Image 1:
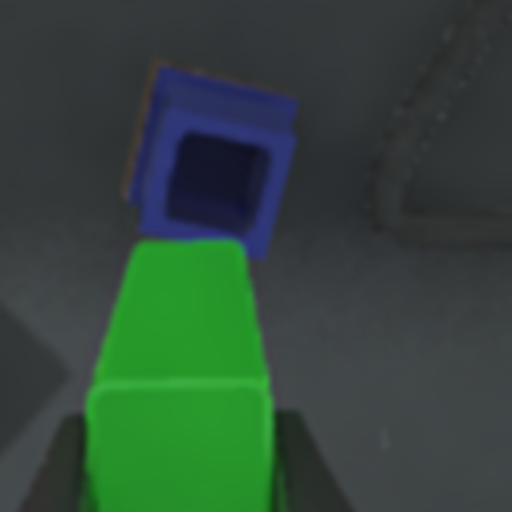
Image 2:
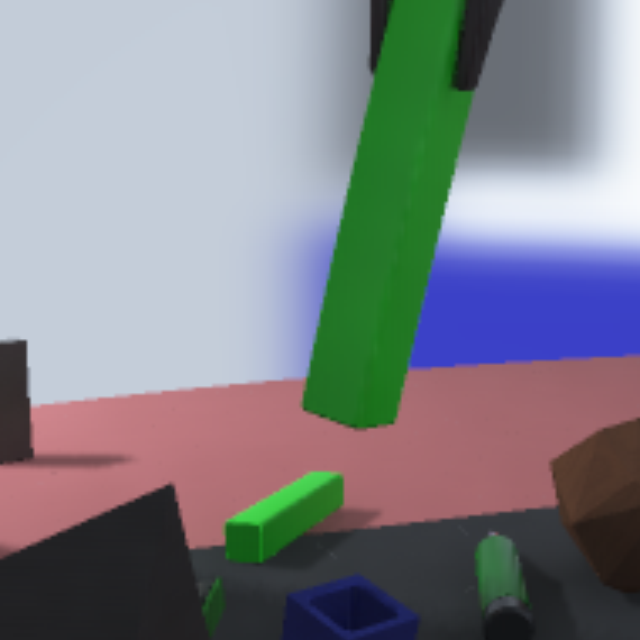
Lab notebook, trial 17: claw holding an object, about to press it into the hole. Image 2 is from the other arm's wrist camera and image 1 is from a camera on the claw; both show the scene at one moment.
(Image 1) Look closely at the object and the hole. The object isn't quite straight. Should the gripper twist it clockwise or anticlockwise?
clockwise

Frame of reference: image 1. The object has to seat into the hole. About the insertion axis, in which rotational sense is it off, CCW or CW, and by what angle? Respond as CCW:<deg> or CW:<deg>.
CCW:15

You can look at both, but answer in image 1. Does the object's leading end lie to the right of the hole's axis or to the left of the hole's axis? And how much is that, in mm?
left, 5.1 mm

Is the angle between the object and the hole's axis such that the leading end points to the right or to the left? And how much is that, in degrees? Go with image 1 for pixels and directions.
right, 1°

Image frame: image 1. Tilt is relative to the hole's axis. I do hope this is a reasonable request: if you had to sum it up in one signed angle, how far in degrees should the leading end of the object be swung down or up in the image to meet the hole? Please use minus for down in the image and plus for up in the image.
+7°

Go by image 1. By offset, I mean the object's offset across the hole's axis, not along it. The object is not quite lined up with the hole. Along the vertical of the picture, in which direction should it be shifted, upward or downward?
Upward

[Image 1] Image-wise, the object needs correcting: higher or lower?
Higher

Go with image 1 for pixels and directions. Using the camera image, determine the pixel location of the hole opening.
(217,184)

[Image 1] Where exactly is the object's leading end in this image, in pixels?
(189,295)

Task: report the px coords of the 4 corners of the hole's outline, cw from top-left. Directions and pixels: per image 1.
(182,129), (274,150), (251,239), (160,218)

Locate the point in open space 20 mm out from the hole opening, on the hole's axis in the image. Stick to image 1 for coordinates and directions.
(221,214)

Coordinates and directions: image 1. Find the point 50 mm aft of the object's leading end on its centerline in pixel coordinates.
(185,378)

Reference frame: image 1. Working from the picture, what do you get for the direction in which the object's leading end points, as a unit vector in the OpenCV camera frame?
[0.00, -0.21, 0.98]

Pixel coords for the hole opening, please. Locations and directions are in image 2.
(353,605)

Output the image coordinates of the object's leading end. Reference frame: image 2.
(348,416)

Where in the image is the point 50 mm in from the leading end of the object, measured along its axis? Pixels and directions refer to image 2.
(405,164)

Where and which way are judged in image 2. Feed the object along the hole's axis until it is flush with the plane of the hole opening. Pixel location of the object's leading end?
(319,604)

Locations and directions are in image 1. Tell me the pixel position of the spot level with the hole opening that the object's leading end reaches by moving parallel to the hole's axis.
(184,217)

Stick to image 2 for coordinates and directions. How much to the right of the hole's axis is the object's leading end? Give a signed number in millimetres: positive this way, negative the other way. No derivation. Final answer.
-7.2

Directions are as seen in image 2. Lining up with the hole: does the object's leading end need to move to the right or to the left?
right

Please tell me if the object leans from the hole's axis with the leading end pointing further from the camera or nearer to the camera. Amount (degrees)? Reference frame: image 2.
nearer, 7°
